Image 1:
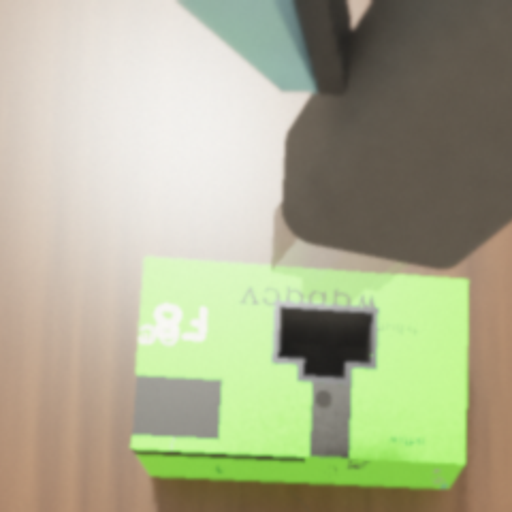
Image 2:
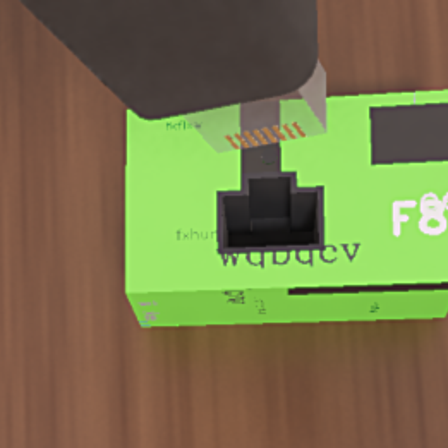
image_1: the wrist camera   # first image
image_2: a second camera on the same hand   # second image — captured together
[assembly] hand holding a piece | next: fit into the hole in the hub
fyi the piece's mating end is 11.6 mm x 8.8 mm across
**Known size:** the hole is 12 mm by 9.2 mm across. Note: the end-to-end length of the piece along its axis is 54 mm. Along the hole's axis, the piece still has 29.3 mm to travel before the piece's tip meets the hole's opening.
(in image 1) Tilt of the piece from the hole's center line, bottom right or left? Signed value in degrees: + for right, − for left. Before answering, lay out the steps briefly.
Bottom at [326, 252]
30 mm back along its center line: [442, 126]
If it were straight, that would be at [331, 103]
The difference has a component of 112.0 px right
At about 12.6 px/mm, that's 112.0 / 12.6 = 8.9 mm
Its top leans asin(8.9 / 30) = 17° that way, so its bottom points left
So: -17
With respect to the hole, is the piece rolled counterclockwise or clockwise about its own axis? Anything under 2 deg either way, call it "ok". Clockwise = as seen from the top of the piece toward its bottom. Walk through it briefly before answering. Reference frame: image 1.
Across its bottom, its midline runs from [271, 242] to [378, 262]
Matched to the hole, that would run from [271, 242] to [378, 262]
So it's rolled about 0°
So: ok
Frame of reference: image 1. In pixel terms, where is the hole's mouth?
[325, 335]
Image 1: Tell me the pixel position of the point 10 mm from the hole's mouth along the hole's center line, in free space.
[327, 308]
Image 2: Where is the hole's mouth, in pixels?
[270, 220]
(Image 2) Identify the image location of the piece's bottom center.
[271, 114]
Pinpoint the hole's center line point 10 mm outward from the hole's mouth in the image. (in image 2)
[269, 191]
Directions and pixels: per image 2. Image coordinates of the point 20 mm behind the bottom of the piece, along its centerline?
[201, 22]
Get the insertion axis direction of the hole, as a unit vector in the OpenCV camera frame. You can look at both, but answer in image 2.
[0.16, 0.18, 0.97]
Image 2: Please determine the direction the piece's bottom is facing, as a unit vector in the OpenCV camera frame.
[0.45, 0.18, 0.88]
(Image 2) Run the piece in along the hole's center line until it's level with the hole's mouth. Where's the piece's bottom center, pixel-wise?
[273, 213]
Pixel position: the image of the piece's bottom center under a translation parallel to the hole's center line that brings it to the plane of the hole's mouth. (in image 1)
[322, 341]
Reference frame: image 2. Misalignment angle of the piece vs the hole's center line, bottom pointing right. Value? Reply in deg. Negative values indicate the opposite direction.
17
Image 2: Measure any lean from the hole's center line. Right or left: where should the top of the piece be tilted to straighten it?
right
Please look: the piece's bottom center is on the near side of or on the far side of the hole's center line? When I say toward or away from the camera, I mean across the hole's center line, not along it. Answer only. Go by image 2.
Far side
